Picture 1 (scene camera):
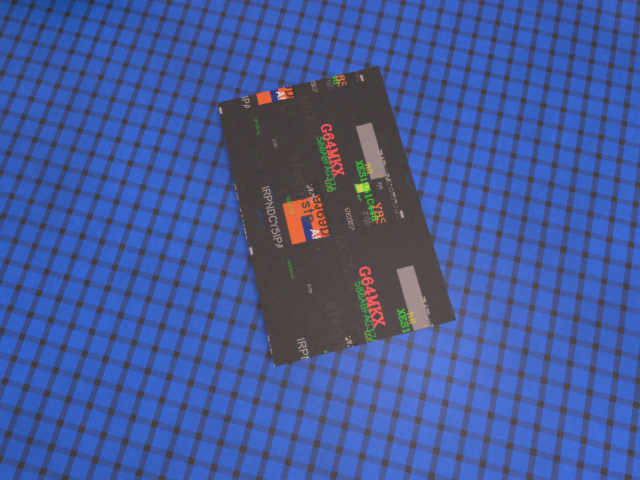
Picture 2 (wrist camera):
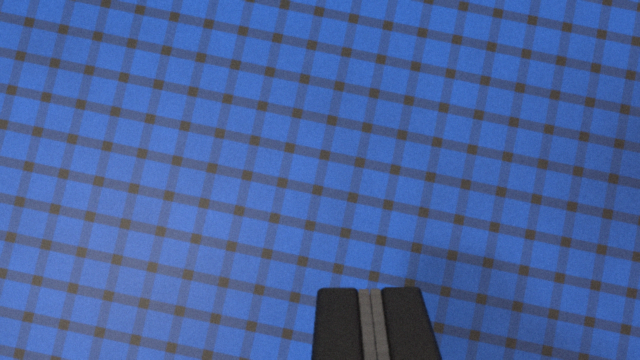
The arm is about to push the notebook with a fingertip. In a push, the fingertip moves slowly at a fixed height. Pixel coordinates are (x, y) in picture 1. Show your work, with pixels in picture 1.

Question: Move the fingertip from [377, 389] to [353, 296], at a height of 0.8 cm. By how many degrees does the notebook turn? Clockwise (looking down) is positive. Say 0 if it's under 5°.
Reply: Center of mass: [329, 208]
The line of the push goes through the center of mass.
That leaves almost no lever to turn it.
Answer: 0
